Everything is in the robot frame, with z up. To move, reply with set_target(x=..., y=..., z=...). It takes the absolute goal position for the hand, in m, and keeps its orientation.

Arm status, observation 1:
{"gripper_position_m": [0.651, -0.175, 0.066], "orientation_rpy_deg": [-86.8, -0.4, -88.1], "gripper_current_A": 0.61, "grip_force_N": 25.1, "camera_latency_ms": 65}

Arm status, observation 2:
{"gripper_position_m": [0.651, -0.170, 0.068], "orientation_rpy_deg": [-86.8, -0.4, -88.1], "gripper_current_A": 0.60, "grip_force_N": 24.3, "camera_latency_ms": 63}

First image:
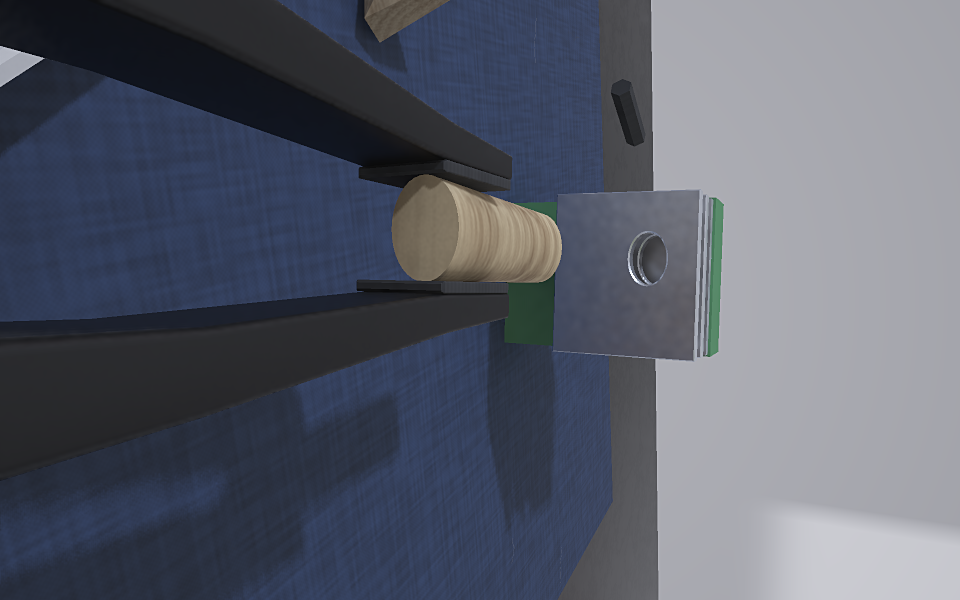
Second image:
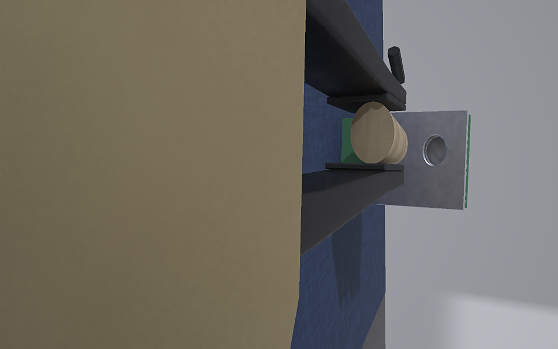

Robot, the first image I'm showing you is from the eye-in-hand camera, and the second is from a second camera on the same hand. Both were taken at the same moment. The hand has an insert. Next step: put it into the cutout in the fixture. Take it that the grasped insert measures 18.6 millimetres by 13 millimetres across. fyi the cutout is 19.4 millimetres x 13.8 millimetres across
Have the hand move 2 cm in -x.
set_target(x=0.631, y=-0.170, z=0.068)
